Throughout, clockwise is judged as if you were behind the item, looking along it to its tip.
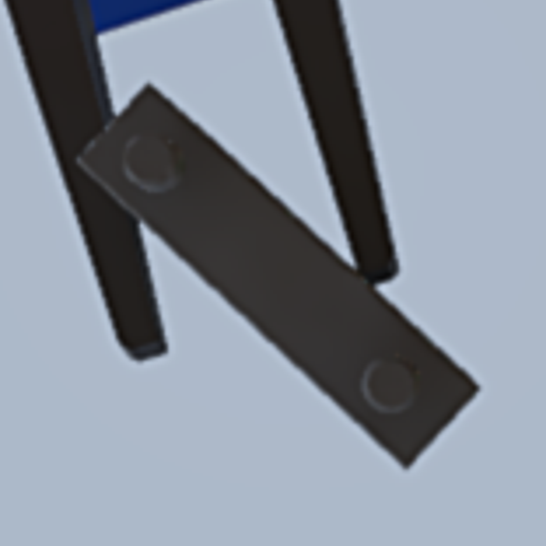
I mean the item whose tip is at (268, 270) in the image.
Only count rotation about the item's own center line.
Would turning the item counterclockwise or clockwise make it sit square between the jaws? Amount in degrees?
29.3 degrees counterclockwise
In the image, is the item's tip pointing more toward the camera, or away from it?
Toward
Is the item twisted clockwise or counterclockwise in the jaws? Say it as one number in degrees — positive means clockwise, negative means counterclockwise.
29.3
